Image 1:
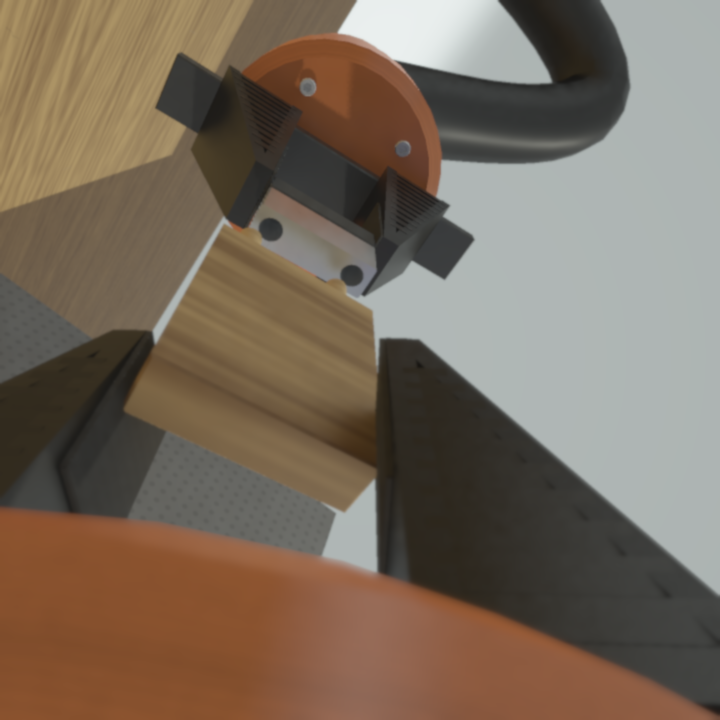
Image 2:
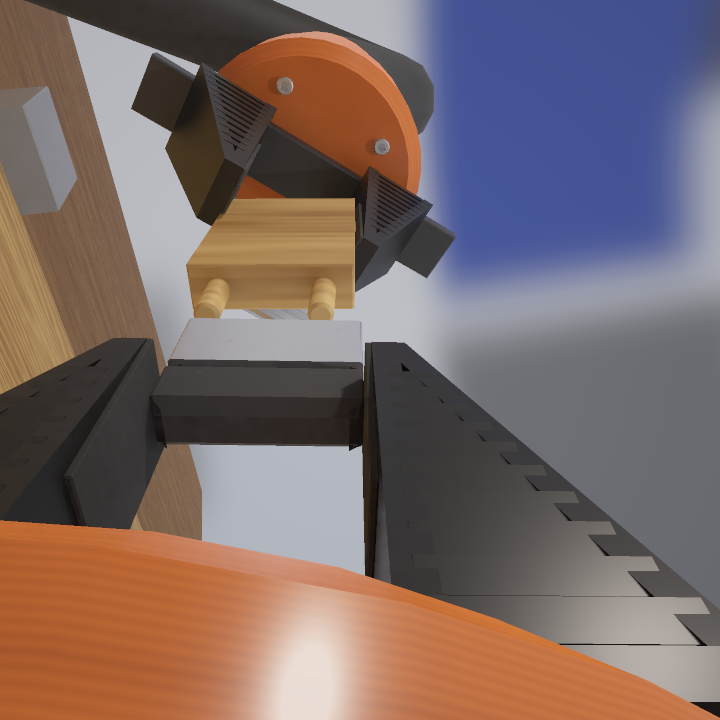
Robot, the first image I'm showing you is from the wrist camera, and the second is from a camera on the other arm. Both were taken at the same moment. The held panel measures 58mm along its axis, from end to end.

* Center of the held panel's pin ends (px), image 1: (294, 263)
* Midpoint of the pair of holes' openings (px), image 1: (312, 253)
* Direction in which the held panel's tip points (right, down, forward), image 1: [-0.01, -0.51, 0.86]
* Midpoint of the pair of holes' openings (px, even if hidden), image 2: (276, 341)
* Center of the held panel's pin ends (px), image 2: (263, 315)
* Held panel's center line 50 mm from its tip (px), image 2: (290, 225)
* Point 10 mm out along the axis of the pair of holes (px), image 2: (282, 314)
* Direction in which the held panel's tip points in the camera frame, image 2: [0.00, 0.50, -0.86]
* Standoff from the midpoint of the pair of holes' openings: 0.7 cm
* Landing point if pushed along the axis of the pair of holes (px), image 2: (258, 333)
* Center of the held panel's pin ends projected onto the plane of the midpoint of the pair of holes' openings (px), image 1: (296, 251)
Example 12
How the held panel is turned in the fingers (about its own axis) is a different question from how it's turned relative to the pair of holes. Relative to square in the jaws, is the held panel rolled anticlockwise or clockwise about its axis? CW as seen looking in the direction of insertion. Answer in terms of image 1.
Clockwise
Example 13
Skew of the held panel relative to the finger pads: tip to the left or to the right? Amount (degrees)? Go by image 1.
Left, 1°
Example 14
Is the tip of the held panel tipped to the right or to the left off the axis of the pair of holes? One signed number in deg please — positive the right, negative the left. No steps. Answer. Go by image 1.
-1
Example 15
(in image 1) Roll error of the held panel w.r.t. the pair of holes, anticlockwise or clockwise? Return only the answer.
Clockwise
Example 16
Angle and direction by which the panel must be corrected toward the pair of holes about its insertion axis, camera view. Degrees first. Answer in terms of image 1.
2° counterclockwise
